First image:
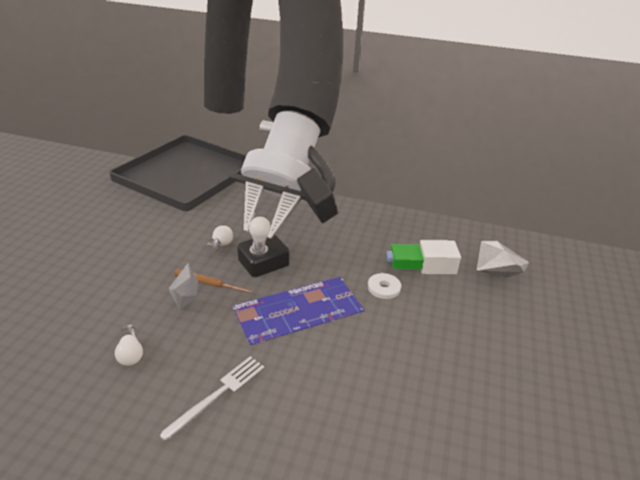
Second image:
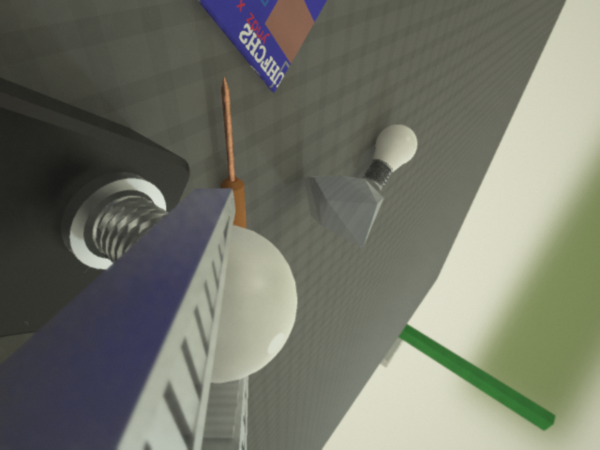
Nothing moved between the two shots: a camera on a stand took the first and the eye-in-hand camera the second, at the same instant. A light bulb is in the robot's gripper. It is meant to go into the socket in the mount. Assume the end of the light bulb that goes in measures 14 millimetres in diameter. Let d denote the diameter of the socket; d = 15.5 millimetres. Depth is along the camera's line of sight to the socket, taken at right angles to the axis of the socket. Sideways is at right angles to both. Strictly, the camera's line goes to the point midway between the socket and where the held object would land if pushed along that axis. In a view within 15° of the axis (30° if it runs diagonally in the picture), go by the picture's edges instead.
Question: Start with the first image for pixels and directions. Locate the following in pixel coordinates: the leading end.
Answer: (258, 248)
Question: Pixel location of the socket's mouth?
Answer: (258, 249)
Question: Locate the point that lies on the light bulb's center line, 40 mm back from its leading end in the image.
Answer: (260, 219)
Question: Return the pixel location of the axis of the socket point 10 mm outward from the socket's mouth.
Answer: (258, 242)
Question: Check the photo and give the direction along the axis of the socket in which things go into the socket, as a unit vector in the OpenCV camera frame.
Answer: [-0.04, 0.81, 0.58]
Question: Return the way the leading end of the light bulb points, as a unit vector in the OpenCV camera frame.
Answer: [-0.12, 0.81, 0.57]
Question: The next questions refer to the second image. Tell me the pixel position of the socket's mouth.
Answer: (123, 225)
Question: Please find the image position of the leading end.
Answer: (125, 225)
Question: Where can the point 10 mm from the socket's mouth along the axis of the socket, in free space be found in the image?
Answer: (152, 248)
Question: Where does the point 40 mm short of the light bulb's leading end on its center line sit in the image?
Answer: (269, 338)
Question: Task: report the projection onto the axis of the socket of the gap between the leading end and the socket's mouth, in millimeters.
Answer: 0.6 mm
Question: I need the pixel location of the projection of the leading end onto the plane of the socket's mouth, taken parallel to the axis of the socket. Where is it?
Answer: (124, 224)
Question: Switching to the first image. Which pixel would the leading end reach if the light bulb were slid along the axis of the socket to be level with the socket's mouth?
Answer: (258, 249)
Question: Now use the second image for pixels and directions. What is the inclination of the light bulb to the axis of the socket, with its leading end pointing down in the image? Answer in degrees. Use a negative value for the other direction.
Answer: 0
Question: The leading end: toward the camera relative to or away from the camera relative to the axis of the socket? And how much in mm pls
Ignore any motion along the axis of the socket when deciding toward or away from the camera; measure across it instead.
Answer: Away, 0.1 mm
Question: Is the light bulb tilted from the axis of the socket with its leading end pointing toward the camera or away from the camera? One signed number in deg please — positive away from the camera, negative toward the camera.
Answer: 4
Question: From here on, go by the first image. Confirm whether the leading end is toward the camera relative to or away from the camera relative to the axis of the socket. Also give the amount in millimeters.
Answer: Toward, 0.2 mm
